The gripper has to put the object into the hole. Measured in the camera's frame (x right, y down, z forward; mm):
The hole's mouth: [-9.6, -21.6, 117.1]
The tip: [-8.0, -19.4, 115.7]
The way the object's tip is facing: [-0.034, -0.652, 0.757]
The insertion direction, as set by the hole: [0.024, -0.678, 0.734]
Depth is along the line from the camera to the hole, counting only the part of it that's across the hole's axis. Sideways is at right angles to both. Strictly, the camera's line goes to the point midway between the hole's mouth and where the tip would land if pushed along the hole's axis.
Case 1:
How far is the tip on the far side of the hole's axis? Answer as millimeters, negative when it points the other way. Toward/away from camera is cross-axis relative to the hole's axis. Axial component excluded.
0

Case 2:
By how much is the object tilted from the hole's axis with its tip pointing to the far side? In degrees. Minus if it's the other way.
2.5

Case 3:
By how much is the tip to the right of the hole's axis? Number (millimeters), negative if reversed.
2

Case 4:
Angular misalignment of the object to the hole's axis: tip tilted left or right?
Left
